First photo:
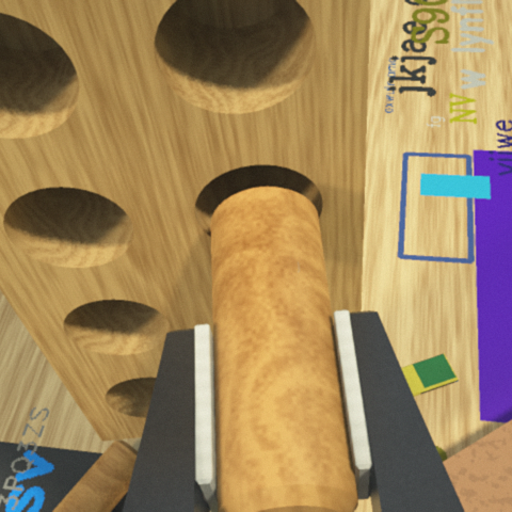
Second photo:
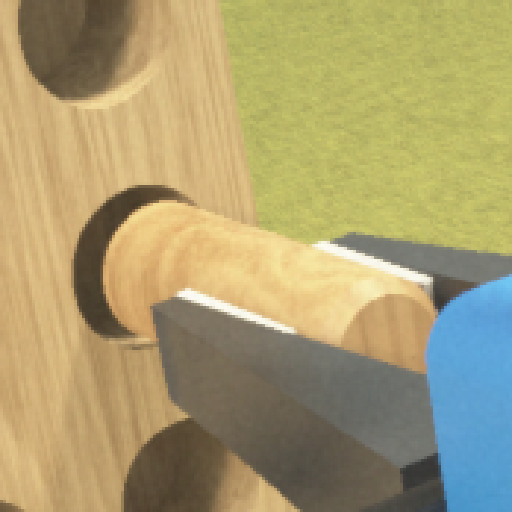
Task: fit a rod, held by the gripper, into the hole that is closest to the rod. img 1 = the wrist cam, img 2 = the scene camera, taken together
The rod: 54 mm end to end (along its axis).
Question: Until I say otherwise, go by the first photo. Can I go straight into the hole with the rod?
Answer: Yes. It's lined up and straight, so guide it straight in.
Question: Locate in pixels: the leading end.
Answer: (264, 215)
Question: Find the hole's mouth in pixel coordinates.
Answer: (258, 209)
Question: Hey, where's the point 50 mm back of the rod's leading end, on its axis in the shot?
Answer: (286, 491)
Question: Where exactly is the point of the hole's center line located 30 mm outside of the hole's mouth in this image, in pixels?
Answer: (270, 356)
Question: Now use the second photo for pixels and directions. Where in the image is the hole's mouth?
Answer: (145, 267)
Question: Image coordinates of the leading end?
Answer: (156, 267)
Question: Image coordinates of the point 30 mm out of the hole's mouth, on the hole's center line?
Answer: (267, 312)
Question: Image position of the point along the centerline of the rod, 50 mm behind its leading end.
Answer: (367, 345)
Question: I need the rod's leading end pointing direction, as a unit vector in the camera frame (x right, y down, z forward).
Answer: [-0.68, -0.30, 0.67]
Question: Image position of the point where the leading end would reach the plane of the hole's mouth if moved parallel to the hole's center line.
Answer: (150, 265)
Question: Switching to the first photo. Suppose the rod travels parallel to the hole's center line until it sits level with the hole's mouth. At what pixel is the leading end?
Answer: (263, 209)
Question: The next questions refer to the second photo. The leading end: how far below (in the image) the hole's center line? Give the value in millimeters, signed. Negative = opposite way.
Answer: -0.5
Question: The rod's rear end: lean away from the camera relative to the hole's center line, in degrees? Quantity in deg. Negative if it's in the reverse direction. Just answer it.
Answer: 0
